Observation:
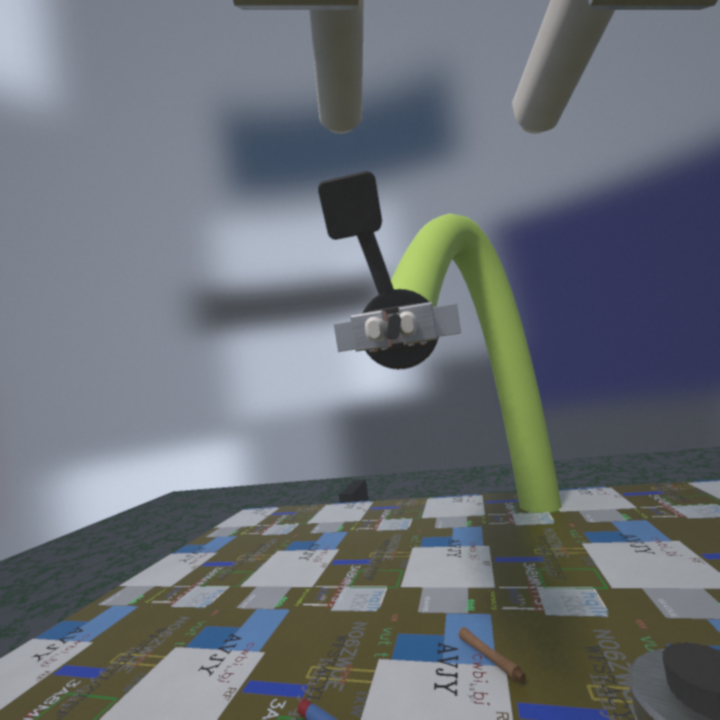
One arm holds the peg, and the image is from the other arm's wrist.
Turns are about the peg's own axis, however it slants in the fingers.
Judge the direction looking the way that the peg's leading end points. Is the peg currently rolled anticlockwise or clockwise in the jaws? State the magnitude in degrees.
anticlockwise, 16 deg

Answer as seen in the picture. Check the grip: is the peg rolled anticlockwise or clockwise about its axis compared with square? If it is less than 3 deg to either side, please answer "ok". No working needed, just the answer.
clockwise

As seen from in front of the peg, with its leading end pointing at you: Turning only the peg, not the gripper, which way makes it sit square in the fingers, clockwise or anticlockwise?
anticlockwise

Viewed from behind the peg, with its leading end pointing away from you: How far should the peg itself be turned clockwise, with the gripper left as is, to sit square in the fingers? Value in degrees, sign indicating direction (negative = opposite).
16
